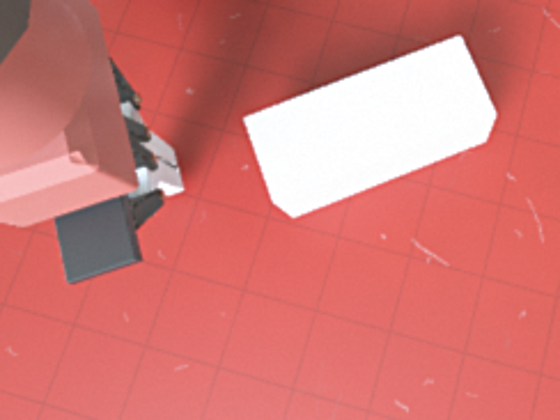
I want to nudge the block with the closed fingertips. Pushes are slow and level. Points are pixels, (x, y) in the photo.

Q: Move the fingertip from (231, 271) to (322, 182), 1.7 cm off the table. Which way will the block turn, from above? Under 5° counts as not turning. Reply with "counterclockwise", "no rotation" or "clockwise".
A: no rotation
